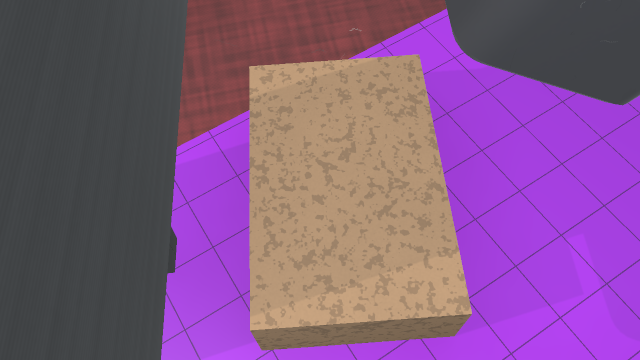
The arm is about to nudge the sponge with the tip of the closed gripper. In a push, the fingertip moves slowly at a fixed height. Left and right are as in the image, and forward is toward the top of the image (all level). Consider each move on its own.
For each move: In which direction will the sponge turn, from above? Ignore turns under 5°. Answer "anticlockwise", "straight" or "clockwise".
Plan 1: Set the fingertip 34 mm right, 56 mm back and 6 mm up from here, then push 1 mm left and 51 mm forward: clockwise
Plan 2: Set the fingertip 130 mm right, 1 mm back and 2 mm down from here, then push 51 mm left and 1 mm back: clockwise
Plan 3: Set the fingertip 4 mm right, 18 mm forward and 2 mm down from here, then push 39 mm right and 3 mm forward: straight
